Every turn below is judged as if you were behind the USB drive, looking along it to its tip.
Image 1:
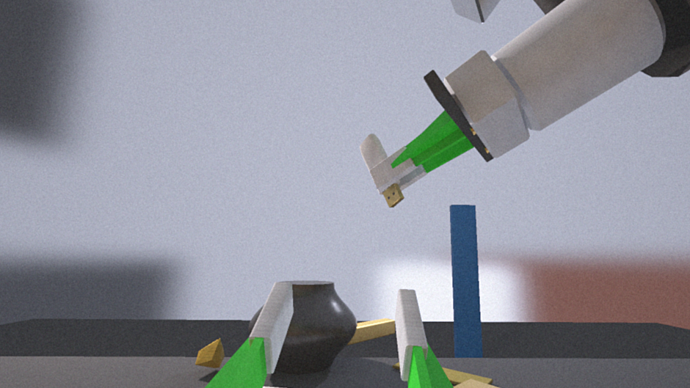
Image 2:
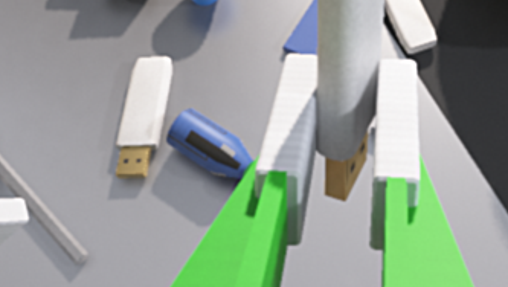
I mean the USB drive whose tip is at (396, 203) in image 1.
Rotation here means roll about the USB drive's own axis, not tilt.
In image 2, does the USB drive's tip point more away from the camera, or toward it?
Away

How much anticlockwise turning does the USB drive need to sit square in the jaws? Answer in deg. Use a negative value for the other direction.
17

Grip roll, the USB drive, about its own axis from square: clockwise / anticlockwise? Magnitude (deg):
17° clockwise
